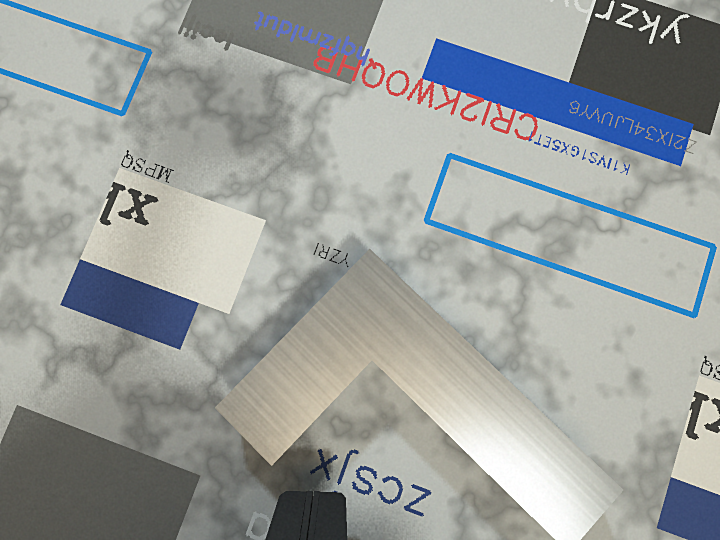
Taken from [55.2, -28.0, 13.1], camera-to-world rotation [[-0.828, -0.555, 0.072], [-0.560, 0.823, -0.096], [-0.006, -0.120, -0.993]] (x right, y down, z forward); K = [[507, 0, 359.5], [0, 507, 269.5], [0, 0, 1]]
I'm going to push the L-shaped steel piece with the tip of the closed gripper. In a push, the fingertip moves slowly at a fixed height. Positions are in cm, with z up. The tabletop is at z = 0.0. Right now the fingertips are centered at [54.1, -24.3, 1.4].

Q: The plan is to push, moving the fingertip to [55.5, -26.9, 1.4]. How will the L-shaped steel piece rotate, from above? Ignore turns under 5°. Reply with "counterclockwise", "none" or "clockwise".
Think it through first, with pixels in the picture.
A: The push goes from [313, 498] to [325, 363].
In the picture, it goes mostly up.
The center of mass is at [411, 387].
The push's line passes left of the center of mass.
Pushing up, left of the center of mass, turns it clockwise.
Answer: clockwise

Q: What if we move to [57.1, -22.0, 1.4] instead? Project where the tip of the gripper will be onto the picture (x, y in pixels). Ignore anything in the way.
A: [139, 506]

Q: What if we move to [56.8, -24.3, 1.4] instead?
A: [211, 425]

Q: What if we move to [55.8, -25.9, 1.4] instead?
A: [289, 392]
